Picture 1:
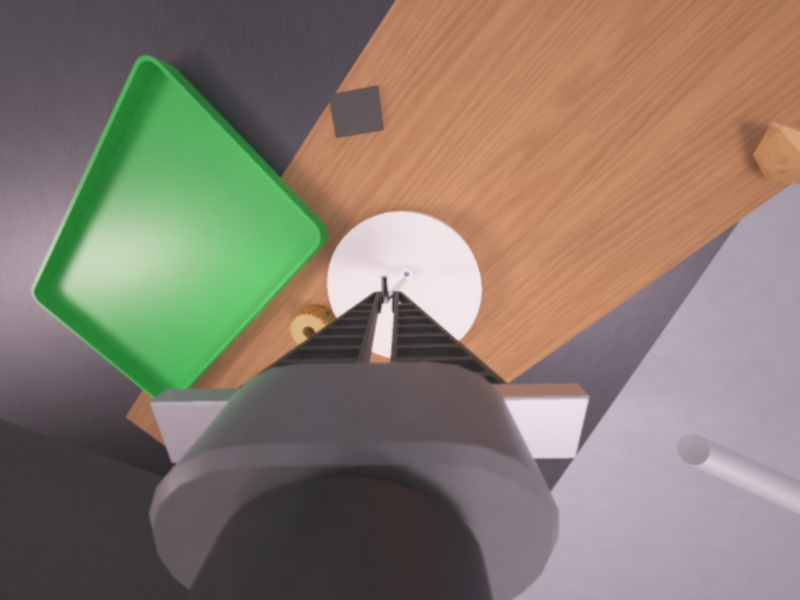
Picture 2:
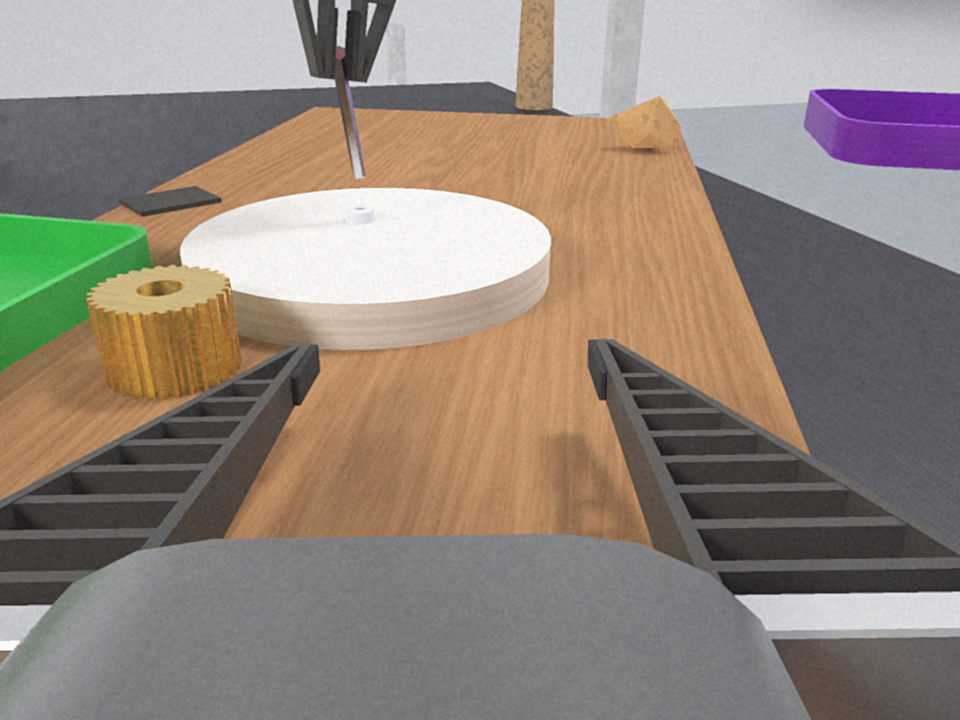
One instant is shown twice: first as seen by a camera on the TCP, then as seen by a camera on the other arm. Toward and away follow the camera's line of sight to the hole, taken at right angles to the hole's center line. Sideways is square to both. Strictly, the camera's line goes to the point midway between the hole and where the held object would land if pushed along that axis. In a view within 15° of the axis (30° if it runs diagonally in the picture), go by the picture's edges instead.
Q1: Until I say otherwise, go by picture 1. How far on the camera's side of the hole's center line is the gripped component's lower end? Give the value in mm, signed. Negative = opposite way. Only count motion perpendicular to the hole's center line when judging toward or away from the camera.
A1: -1.0
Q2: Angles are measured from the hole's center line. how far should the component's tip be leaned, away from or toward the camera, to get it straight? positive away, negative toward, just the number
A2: +4°
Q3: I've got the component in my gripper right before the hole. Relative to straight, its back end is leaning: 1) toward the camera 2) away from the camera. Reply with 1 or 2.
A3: 2
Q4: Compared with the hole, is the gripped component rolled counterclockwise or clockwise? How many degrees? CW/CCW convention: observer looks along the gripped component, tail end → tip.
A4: Unclear from this view: somewhere between 25 degrees clockwise and 16 degrees counterclockwise. A closer look or another angle would help.
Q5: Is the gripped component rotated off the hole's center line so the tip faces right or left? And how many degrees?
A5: 7 degrees right
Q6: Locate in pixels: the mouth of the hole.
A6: x=406, y=274
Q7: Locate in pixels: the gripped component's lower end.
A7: x=404, y=280
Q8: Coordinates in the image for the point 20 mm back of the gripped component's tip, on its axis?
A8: x=395, y=289
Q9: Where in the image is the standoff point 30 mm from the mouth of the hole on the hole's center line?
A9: x=399, y=287
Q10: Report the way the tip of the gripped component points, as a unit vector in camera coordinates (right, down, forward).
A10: [0.29, -0.34, 0.89]
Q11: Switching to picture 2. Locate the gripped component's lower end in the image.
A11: x=359, y=177
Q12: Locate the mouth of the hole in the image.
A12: x=359, y=208
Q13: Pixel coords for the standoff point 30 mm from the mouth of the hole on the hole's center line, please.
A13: x=354, y=111
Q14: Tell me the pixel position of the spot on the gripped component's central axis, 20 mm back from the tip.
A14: x=347, y=112
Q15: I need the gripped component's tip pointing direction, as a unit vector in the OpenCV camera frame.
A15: [0.10, 0.85, 0.52]
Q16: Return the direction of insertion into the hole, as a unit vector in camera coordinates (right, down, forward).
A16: [-0.01, 0.89, 0.45]
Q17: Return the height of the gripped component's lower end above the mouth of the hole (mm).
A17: 10.2
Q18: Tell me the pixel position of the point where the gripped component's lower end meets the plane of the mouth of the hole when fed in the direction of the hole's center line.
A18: x=361, y=208
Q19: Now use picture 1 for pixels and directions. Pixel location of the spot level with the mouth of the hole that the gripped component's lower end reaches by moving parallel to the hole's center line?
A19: x=406, y=275
